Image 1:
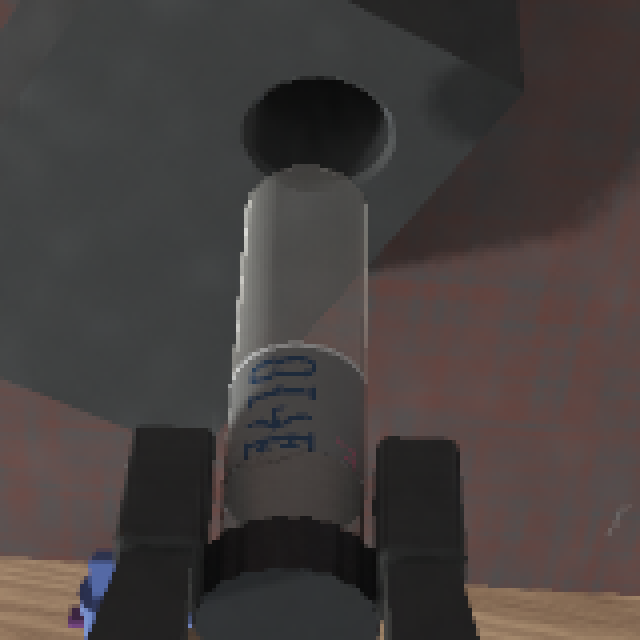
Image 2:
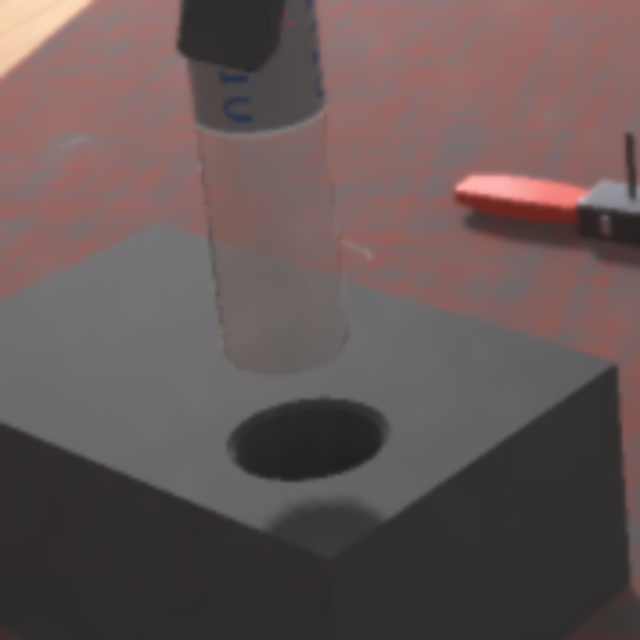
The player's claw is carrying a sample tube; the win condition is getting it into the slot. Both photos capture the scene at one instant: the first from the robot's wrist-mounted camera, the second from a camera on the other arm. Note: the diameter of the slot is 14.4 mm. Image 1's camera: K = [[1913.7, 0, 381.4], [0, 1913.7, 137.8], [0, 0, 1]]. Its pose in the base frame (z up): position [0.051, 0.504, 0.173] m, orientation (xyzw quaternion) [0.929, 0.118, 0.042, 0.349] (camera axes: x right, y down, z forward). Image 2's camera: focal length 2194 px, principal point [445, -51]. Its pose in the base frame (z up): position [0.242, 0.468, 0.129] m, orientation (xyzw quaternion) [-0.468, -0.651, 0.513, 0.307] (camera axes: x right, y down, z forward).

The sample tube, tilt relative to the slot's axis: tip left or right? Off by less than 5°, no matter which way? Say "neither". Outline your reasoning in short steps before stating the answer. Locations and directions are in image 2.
Tip at [286, 348]
20 mm back along its center line: [264, 152]
If it were straight, that would be at [264, 152]
The difference has a component of 0.0 px left
At about 10.85 px/mm, that's 0.0 / 10.85 = 0.0 mm
Its rear end leans asin(0.0 / 20) = 0° that way
Final answer: neither

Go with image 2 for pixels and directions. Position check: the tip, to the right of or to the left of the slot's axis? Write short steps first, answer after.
Tip at [286, 348], slot at [308, 438]
Gap along the axis ≈ 9.1 mm
Pushed straight in, it lands at [296, 433]
Its miss has a component of 11.6 px left
Scale that way ≈ 10.45 px/mm
Offset = 11.6 / 10.45 = 1.1 mm
Final answer: Left

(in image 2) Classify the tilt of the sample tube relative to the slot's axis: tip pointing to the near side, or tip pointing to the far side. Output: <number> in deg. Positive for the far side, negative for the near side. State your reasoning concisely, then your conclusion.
If it were straight, the sample tube would be seen about 64° from end-on
It's seen about 64° from end-on
Its rear end leans 64 - 64 = 0°
Final answer: 0

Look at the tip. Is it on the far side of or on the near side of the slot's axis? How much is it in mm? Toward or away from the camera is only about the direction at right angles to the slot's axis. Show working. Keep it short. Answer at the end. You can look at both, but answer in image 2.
Image 2: tip at [286, 348], slot at [308, 438]
Image 1: tip at [308, 206], slot at [319, 135]
Let g be the gap along the axis, d the offset away from image 2's camera, and s the offset to the right in image 2
s ≈ -1.1 mm
In image 2 it looks 8.6 mm out along the axis: 0.88 g + 0.48 d = 8.6
In image 1 it looks -0.8 mm across the axis (right is positive): -0.95 d - 0.3 s = -0.8
Solving: g = 9.1 mm, d = 1.2 mm
Final answer: Far side, 1.2 mm
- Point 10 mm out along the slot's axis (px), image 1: [316, 202]
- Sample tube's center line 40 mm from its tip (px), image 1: [291, 534]
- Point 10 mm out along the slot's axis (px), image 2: [297, 343]
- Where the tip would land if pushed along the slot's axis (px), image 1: [311, 145]

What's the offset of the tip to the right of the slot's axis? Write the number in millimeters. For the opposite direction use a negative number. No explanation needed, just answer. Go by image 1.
-0.8

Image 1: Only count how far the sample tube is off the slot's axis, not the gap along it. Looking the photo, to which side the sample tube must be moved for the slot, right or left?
Right

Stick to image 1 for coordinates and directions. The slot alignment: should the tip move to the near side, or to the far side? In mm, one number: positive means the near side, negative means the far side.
1.4

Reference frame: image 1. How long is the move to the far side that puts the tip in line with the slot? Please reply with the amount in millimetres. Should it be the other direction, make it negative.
-1.4
